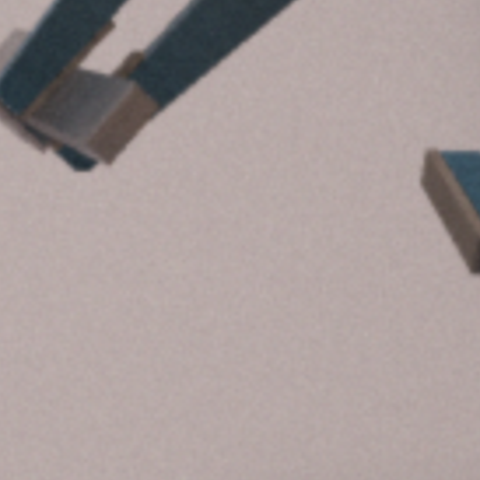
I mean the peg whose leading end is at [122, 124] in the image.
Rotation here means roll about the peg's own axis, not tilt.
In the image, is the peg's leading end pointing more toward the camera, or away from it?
toward
